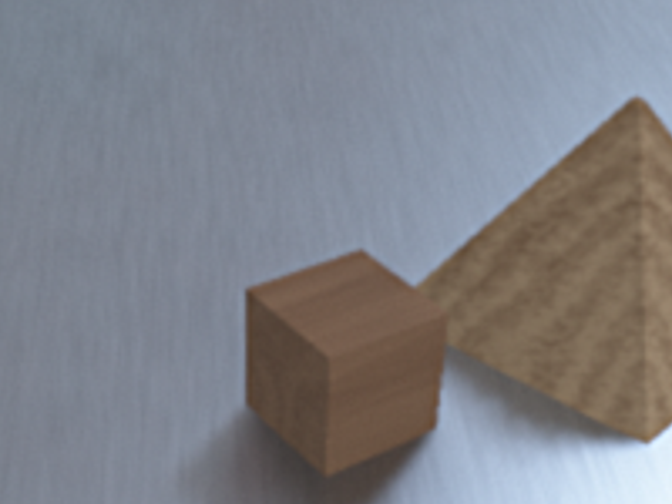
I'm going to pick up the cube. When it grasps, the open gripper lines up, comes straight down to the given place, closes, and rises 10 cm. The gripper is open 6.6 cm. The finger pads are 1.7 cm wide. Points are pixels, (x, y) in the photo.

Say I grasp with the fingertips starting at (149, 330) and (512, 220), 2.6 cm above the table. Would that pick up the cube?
No
